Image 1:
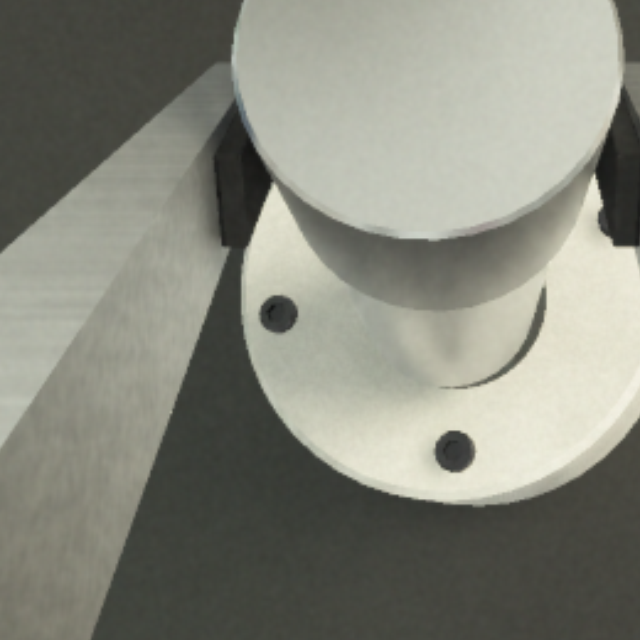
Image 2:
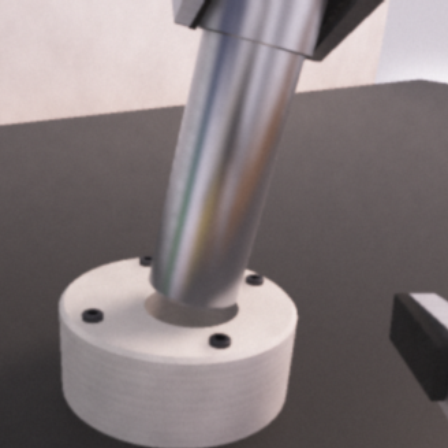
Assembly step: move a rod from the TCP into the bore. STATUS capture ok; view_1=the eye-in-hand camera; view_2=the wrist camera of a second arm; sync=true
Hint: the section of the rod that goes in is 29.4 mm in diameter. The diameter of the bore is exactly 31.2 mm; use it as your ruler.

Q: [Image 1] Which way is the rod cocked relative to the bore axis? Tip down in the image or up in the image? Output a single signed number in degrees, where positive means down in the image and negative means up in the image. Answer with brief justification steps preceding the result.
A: Tip at (448, 301)
50 mm back along its center line: (442, 224)
If it were straight, that would be at (372, 226)
The difference has a component of 0.5 px up in the image
At about 7.43 px/mm, that's 0.5 / 7.43 = 0.1 mm
Its upper end leans asin(0.1 / 50) = 0° that way
Answer: 0
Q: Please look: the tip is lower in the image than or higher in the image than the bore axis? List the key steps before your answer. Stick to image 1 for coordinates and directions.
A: Tip at (448, 301), bore at (459, 299)
Gap along the axis ≈ 5.2 mm
Pushed straight in, it lands at (454, 307)
Its miss has a component of 8.0 px down in the image
Scale that way ≈ 5.62 px/mm
Offset = 8.0 / 5.62 = 1.4 mm
Answer: lower
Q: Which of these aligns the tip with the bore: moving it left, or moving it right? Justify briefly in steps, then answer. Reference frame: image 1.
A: Tip at (448, 301), bore at (459, 299)
Gap along the axis ≈ 5.2 mm
Pushed straight in, it lands at (454, 307)
Its miss has a component of 4.8 px left
Scale that way ≈ 5.56 px/mm
Offset = 4.8 / 5.56 = 0.9 mm
Answer: right
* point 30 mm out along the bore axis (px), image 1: (421, 260)
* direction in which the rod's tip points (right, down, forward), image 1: [0.00, 0.35, 0.94]
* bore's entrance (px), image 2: (191, 305)
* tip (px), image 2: (191, 293)
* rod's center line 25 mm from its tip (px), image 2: (210, 219)
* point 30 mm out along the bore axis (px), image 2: (197, 217)
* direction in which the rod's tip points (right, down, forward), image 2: [-0.24, 0.89, 0.39]
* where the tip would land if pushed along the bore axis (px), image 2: (190, 307)
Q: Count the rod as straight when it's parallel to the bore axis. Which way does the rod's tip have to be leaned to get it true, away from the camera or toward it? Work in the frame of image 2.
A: Away
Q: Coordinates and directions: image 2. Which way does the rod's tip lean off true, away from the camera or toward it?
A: Toward
